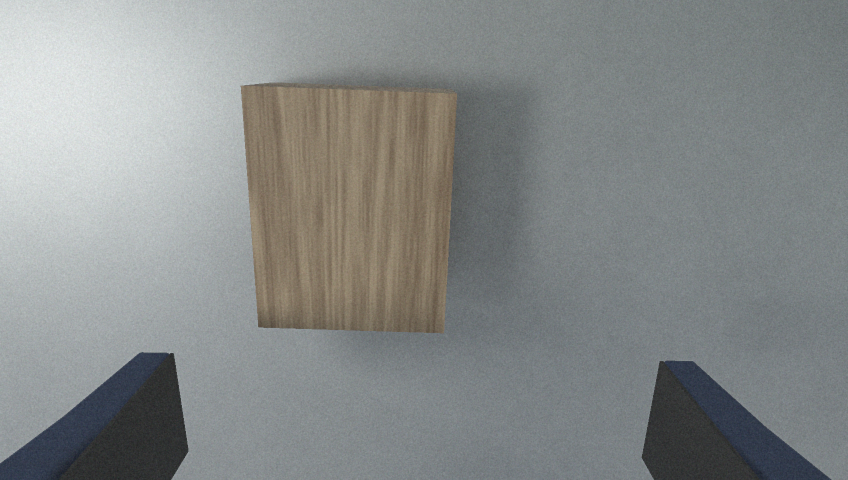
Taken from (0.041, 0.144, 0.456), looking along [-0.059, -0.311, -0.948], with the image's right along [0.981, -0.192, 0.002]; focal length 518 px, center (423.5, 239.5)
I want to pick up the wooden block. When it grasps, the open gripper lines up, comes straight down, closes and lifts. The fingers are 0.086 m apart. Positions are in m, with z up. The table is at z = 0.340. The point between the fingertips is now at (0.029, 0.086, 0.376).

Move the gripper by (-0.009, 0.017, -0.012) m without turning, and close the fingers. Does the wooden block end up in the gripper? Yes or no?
No

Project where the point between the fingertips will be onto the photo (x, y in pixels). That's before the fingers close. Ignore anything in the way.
(357, 303)
